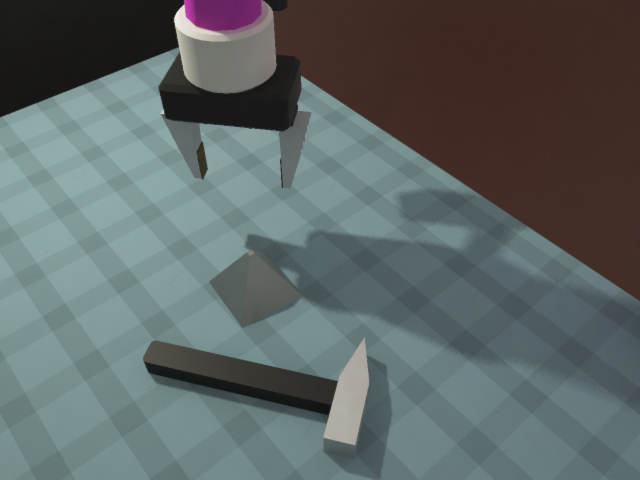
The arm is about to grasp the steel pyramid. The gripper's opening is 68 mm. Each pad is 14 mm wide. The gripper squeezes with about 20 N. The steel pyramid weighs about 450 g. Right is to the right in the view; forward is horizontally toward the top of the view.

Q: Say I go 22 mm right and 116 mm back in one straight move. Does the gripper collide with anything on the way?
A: No
